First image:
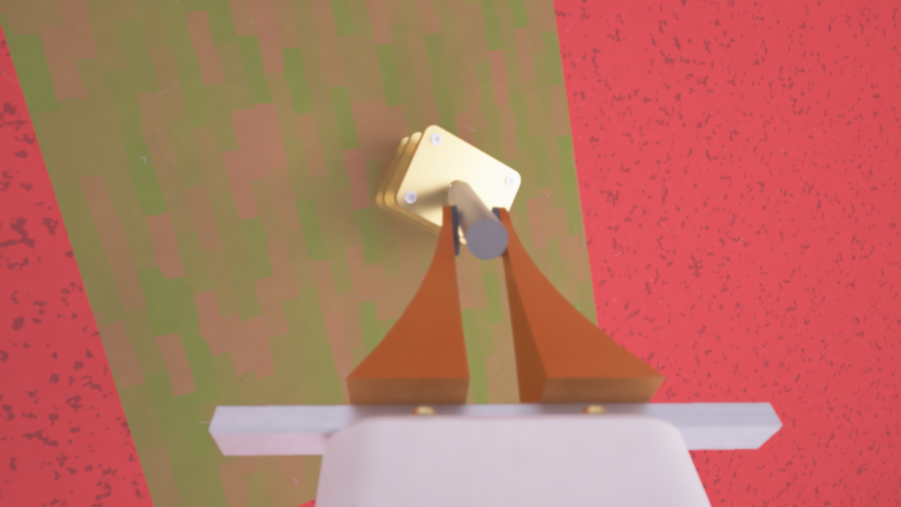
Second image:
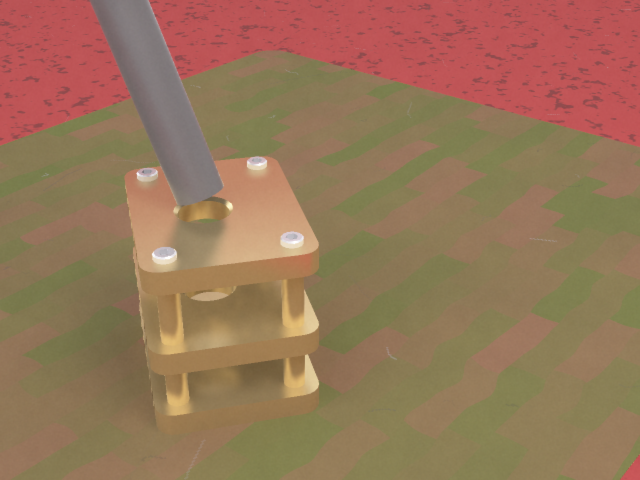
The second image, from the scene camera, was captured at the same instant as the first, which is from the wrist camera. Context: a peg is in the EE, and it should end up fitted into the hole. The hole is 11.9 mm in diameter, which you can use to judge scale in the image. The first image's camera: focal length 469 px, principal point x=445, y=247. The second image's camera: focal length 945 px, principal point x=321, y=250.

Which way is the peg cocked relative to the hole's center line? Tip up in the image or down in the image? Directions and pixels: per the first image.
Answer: up
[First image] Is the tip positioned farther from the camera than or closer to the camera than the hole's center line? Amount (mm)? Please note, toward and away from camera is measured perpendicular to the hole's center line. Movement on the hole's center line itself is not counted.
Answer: 1.0 mm closer
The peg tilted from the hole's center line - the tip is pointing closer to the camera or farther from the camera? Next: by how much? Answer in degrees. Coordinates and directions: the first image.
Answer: 19 degrees farther
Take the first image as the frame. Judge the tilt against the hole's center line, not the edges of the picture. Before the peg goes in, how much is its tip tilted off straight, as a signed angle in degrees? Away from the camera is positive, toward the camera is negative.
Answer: +19°
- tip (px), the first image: x=460, y=194
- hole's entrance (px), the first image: x=459, y=194
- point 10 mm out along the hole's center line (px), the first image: x=468, y=193
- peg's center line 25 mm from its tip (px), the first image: x=466, y=203
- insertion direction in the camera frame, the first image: [-0.37, -0.08, 0.93]
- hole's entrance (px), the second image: x=203, y=209
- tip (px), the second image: x=200, y=194
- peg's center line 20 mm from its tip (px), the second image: x=166, y=112
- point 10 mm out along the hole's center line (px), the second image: x=200, y=169
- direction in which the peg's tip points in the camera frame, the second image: [0.33, 0.88, 0.35]
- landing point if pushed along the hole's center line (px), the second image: x=201, y=207
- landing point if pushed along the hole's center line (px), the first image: x=457, y=194
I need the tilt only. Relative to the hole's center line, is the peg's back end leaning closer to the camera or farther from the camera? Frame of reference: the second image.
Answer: farther
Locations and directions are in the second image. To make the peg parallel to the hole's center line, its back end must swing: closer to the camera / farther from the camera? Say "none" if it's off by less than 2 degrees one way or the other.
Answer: closer
